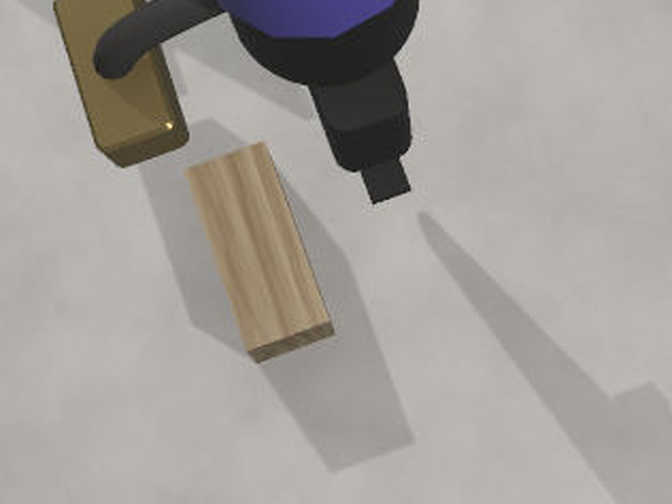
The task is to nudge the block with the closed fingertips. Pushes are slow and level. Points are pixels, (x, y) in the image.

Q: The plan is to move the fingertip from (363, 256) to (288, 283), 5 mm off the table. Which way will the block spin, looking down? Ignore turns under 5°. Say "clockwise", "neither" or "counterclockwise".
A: clockwise
